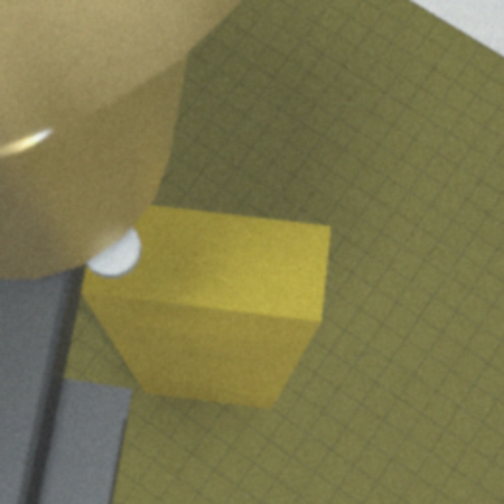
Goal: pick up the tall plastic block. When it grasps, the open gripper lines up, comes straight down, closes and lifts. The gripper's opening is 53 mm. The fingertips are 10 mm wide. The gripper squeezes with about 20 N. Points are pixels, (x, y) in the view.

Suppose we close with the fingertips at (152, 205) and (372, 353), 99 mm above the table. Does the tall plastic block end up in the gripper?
No.
